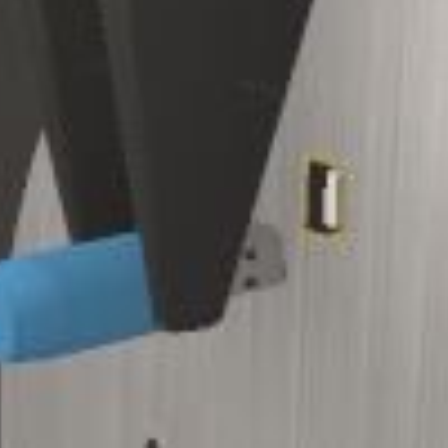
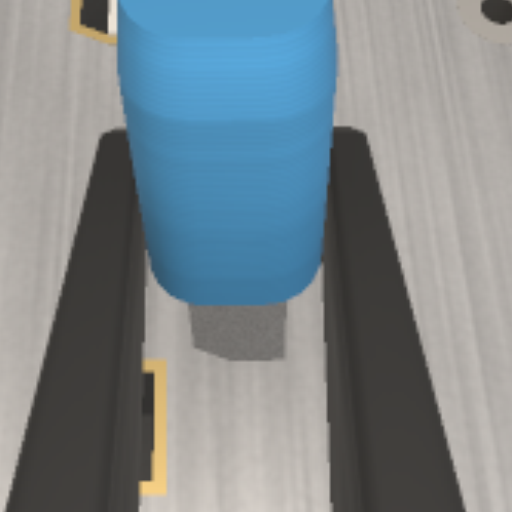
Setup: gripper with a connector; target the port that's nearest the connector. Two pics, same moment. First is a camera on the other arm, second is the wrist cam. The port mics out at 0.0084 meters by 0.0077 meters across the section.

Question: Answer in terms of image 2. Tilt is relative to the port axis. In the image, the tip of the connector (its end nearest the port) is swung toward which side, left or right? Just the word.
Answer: right
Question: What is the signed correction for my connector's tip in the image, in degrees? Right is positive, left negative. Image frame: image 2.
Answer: -6°
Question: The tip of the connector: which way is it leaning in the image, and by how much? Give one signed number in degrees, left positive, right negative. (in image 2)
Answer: -6°
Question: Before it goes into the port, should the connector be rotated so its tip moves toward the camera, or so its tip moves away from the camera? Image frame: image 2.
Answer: It should be rotated so its tip moves away from the camera.
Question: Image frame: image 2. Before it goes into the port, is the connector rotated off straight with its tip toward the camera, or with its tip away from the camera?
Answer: It's rotated with its tip toward the camera.
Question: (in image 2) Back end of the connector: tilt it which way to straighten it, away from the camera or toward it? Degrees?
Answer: Toward the camera, 5°
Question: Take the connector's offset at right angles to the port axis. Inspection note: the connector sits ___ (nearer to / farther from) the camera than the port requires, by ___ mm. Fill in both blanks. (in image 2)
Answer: Farther from, 9 mm
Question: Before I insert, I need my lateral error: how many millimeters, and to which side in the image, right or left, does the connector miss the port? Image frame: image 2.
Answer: 10 mm, right
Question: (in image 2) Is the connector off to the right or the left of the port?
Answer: It's off to the right.
